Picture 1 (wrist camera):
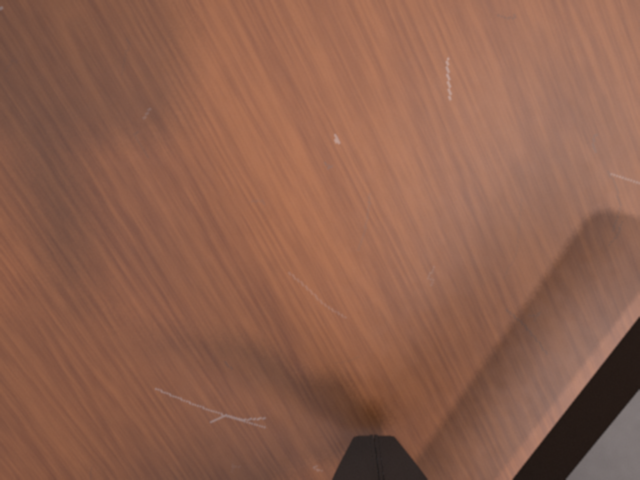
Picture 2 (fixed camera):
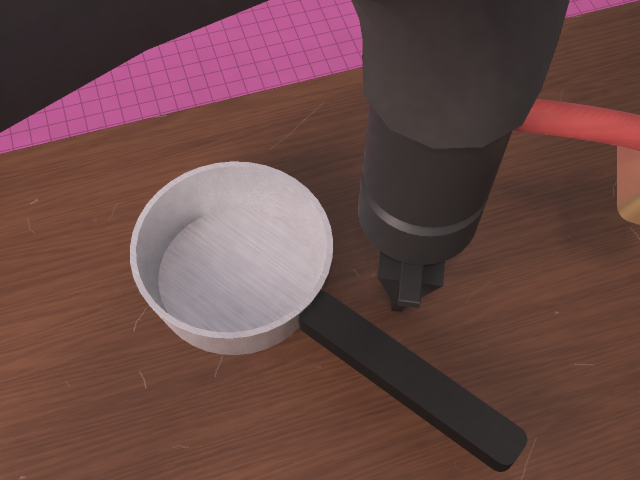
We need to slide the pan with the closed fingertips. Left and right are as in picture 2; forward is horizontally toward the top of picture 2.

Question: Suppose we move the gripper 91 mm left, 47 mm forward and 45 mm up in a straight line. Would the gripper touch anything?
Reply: Yes
